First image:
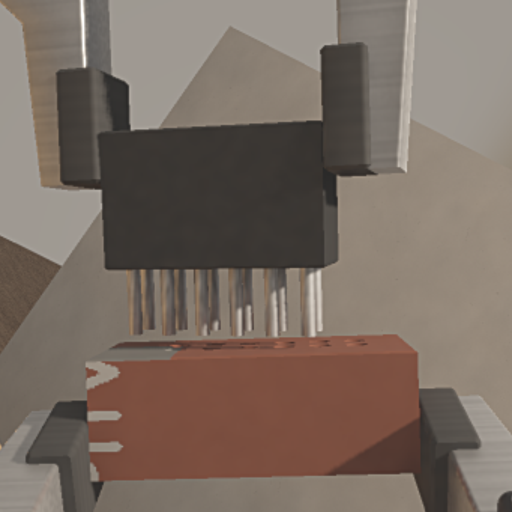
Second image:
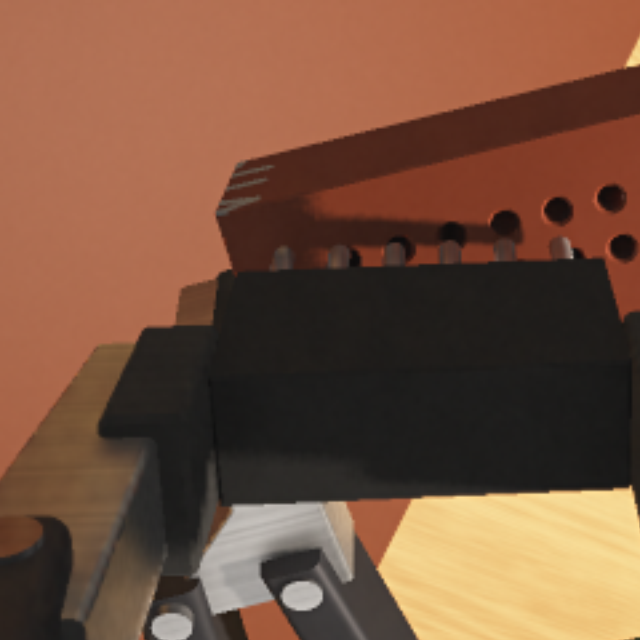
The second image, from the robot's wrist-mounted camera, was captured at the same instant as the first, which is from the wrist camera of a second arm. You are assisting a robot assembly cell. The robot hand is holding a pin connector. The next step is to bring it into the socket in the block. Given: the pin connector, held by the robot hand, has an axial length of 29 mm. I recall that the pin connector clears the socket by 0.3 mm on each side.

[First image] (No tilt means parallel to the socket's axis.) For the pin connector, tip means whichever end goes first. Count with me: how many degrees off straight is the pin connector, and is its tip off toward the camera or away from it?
3 degrees, away from the camera.
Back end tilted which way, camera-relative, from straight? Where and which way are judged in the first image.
Toward the camera.
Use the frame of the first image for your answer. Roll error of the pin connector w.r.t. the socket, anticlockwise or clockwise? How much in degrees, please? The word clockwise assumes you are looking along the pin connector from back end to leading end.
clockwise, 12°
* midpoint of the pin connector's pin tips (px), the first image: (225,332)
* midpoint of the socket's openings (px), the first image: (266,345)
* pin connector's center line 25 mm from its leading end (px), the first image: (219,156)
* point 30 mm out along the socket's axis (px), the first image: (259,134)
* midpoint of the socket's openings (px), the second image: (484,255)
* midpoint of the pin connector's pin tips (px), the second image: (423,276)
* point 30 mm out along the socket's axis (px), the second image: (492,398)
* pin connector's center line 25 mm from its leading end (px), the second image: (423,410)
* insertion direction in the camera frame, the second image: [-0.02, -0.28, 0.96]
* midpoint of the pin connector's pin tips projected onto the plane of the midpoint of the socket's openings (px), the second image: (423,268)
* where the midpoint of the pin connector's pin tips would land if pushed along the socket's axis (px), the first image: (225,346)
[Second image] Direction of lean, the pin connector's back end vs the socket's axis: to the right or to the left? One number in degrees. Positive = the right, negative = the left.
1
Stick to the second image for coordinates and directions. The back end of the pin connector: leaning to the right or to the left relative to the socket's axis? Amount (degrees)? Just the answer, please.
right, 1°
